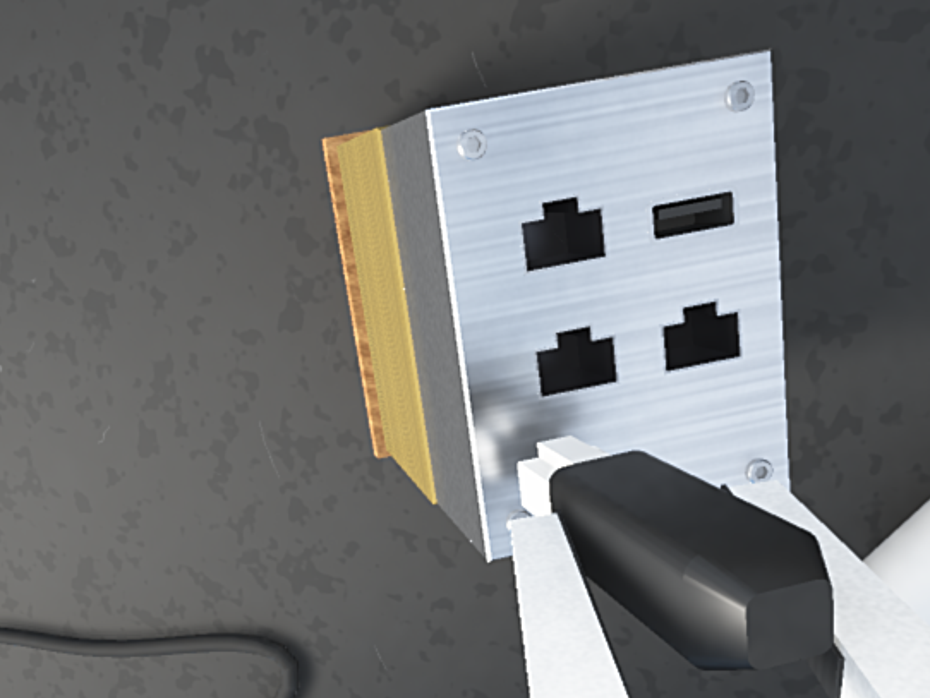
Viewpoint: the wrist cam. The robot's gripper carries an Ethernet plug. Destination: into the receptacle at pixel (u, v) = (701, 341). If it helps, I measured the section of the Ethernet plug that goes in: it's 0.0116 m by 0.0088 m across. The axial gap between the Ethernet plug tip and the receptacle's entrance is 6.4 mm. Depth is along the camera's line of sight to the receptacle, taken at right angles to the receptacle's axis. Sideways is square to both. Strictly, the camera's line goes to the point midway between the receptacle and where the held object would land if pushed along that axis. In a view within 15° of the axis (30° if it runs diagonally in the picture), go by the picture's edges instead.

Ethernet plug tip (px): x=557, y=475
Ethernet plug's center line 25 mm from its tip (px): x=636, y=525
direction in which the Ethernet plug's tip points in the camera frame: [-0.17, -0.27, 0.95]
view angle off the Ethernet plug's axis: 27°
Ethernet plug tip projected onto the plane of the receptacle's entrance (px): x=542, y=464

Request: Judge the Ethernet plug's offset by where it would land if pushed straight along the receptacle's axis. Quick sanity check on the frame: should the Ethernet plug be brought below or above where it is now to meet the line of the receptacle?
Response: Above

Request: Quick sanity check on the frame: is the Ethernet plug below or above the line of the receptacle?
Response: Below

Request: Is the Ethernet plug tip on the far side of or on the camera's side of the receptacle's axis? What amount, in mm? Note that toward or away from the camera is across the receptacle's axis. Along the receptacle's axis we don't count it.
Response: 14.6 mm to the camera's side

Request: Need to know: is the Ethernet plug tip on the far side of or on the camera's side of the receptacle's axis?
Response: camera's side

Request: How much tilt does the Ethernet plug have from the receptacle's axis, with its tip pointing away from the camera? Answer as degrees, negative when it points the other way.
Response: -2
